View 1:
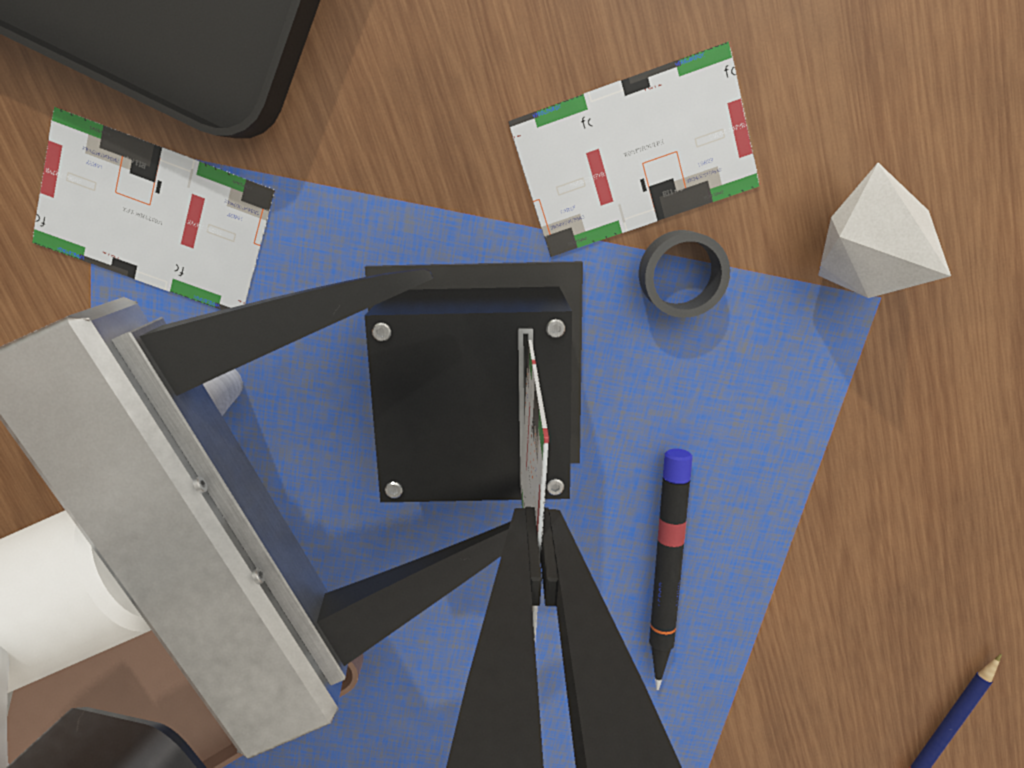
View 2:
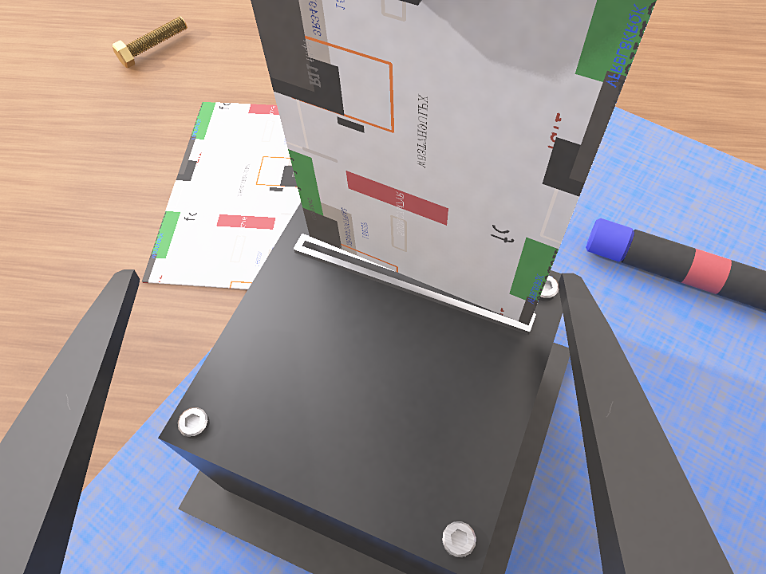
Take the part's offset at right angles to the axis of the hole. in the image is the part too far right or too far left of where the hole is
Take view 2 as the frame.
too far right
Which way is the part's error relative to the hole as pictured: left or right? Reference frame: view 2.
Right
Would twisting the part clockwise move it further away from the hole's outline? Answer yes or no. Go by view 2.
Yes
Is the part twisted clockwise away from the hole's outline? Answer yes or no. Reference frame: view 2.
Yes
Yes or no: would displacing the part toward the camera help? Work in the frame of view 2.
No
